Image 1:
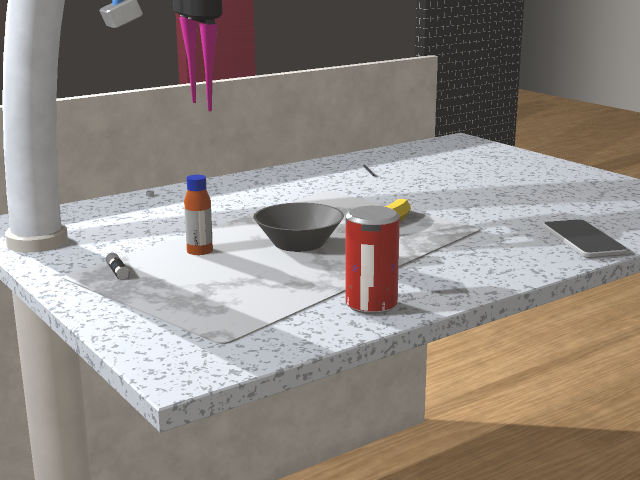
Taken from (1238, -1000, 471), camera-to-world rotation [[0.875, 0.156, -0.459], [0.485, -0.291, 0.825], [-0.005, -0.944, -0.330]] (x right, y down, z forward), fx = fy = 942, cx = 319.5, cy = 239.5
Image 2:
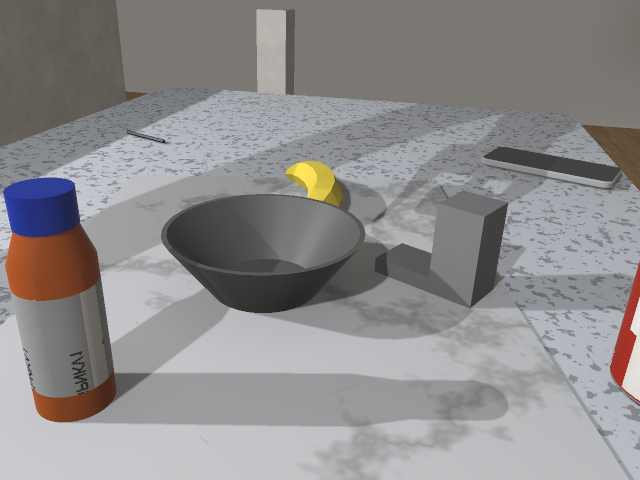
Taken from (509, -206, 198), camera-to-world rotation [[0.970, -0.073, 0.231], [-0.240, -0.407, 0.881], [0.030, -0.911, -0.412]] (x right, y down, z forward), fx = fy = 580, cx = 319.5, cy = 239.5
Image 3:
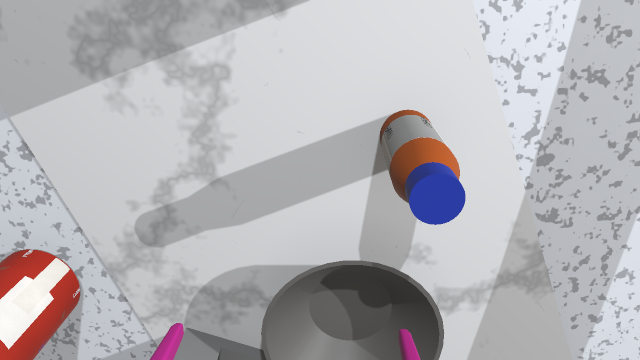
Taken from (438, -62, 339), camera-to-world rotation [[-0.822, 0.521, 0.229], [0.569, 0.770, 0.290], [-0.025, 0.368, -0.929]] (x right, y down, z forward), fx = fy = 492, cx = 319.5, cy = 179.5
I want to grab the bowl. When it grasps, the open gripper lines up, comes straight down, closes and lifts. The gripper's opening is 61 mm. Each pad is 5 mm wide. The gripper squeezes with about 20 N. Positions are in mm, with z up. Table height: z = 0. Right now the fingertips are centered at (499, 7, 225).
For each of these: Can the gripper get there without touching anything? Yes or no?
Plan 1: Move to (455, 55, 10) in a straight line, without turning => No
